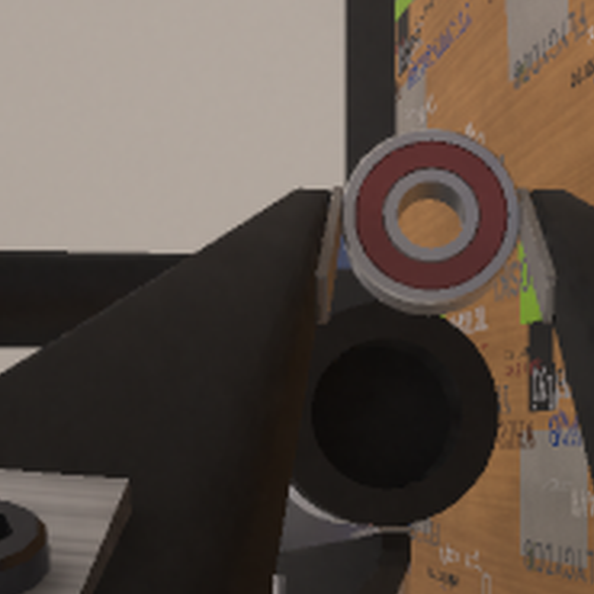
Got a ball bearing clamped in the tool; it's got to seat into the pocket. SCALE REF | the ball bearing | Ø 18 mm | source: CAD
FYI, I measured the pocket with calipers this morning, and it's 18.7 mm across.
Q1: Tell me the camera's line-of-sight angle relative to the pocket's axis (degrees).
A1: 10°

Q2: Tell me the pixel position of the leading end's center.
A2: (429, 231)

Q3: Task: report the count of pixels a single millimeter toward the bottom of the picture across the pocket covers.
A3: 8.1

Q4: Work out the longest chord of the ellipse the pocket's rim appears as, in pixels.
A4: 152 px

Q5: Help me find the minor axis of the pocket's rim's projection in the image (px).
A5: 149 px

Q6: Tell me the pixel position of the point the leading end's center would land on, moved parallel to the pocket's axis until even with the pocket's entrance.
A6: (391, 275)

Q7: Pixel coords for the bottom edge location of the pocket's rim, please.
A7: (388, 489)

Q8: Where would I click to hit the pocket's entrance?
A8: (387, 413)

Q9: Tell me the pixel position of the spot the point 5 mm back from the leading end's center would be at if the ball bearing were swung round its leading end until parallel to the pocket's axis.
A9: (438, 219)

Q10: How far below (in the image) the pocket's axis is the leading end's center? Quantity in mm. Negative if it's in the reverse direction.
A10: -17.2

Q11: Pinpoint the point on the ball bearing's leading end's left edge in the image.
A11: (344, 233)

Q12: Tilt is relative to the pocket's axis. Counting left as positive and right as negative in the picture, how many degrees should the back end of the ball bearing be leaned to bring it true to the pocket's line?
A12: -9°

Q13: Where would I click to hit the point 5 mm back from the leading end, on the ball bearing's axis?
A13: (430, 220)

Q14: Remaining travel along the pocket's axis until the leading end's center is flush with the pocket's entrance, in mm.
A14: Unclear when looking along the axis: roughly 15 to 31 mm. A look from the side would help.
